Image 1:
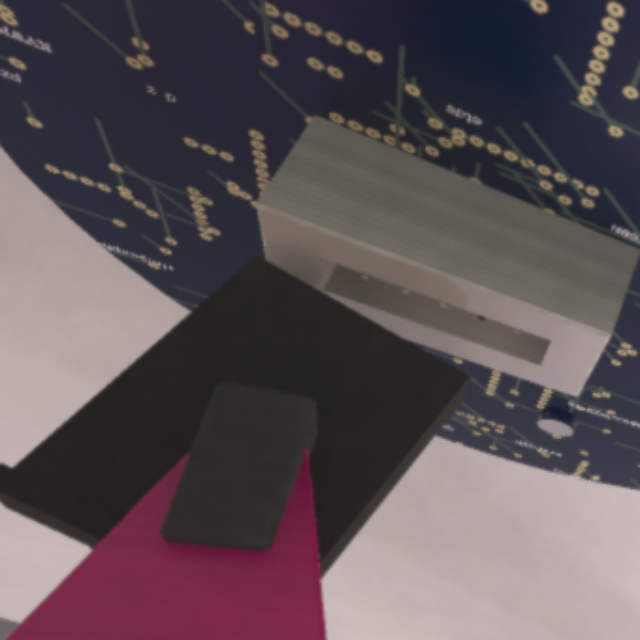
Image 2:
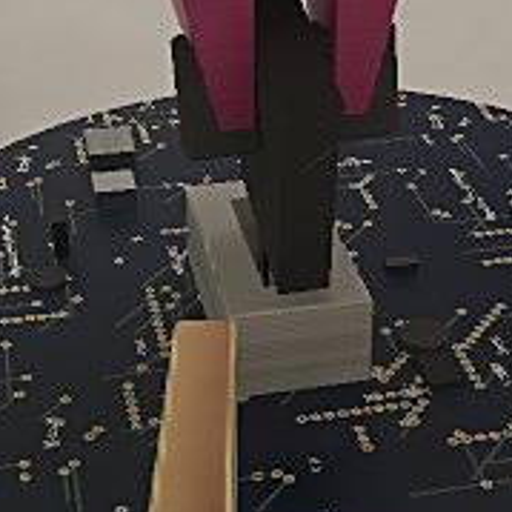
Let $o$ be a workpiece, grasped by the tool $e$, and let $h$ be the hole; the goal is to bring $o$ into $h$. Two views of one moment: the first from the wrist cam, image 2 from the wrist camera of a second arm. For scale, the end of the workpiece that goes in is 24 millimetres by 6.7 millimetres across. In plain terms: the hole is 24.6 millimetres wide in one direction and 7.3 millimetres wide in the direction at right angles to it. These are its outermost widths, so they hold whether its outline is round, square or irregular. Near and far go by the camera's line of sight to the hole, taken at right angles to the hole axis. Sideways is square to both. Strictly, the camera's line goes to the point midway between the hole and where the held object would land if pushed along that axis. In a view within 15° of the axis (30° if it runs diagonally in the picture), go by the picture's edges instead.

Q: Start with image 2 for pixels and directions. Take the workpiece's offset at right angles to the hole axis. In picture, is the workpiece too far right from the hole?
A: Yes

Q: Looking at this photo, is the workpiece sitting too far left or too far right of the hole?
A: It's sitting too far right.

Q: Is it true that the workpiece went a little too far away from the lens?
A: No

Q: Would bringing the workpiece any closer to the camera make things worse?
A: Yes

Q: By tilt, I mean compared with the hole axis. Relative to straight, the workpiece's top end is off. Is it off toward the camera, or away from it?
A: toward
